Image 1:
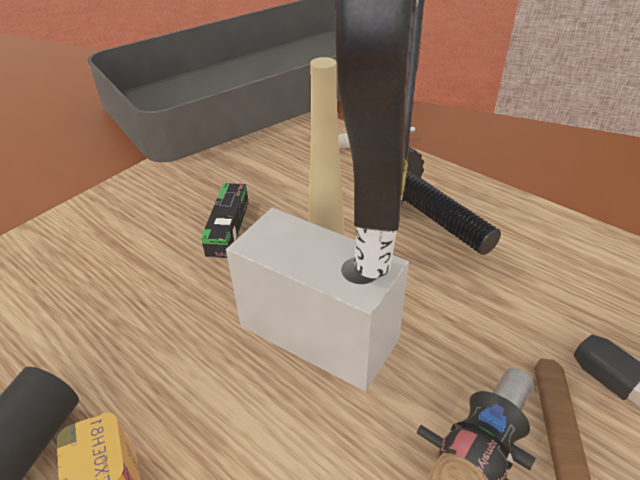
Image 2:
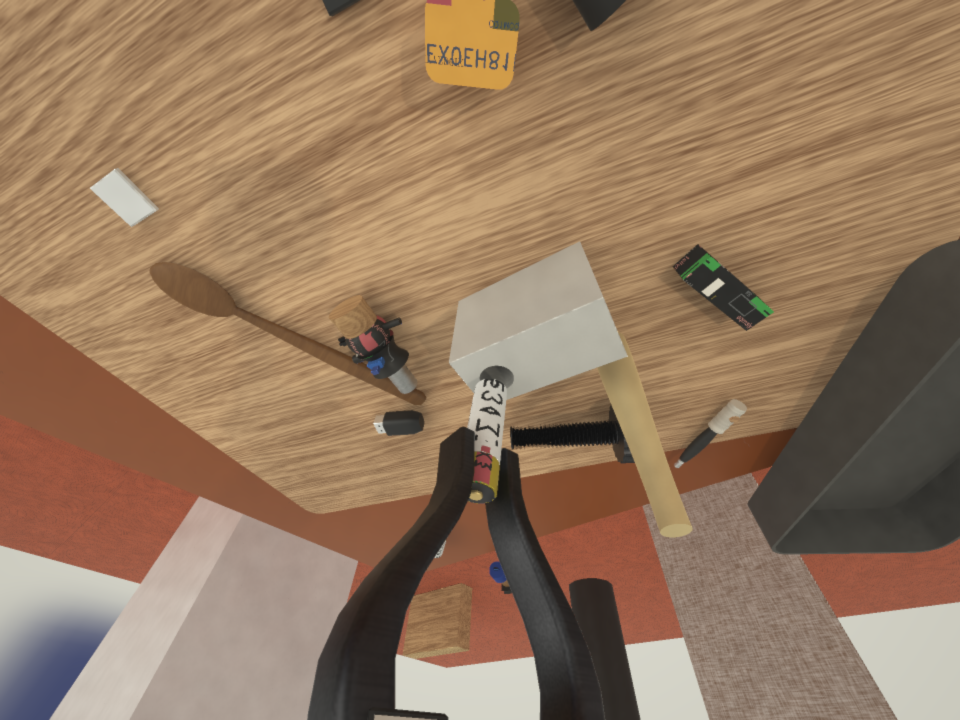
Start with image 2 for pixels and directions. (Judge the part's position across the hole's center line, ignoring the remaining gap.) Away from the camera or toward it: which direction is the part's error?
Away from the camera.

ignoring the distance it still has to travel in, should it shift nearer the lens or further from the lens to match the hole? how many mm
nearer the lens, 3.7 mm

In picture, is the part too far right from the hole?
No

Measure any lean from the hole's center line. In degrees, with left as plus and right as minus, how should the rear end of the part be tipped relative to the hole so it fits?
-5°

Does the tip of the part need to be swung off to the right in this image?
No.

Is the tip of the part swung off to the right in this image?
Yes.
